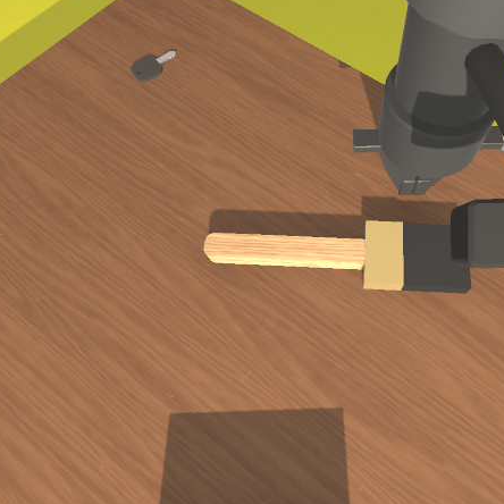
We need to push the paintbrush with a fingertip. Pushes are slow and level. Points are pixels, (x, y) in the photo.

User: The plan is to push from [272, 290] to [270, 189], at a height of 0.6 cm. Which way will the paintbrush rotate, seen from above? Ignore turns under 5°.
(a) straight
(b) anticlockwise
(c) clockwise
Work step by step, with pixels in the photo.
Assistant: In the photo, it goes mostly up.
The center of mass is at [362, 254].
The push's line passes left of the center of mass.
Pushing up, left of the center of mass, turns it clockwise.
Answer: c
